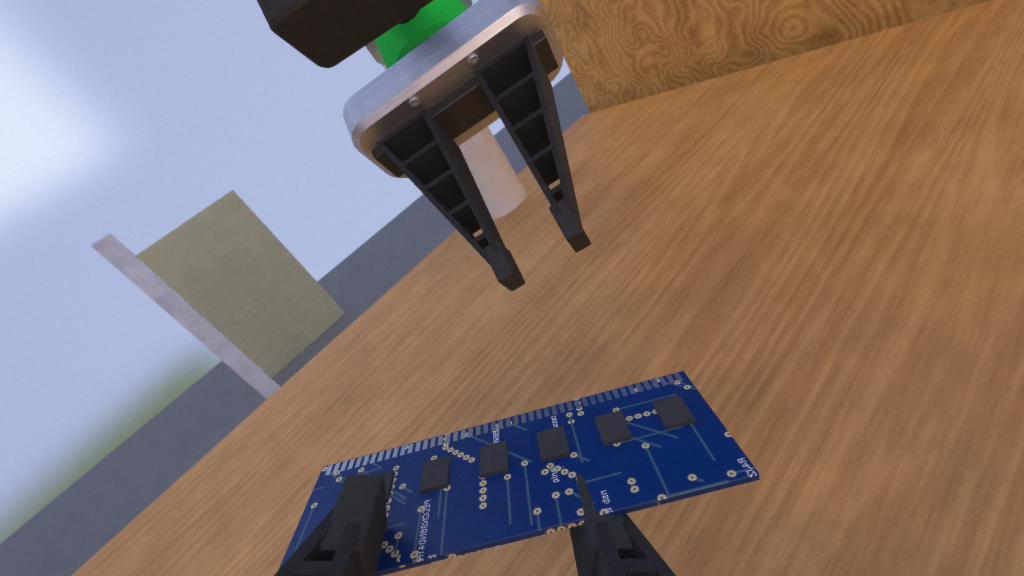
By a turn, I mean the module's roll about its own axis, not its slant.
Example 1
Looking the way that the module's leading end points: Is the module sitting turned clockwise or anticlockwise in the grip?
Anticlockwise

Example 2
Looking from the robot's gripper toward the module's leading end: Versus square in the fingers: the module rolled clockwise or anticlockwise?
Anticlockwise

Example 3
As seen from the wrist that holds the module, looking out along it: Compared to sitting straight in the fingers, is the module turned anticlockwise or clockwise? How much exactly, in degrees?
Anticlockwise, 18°
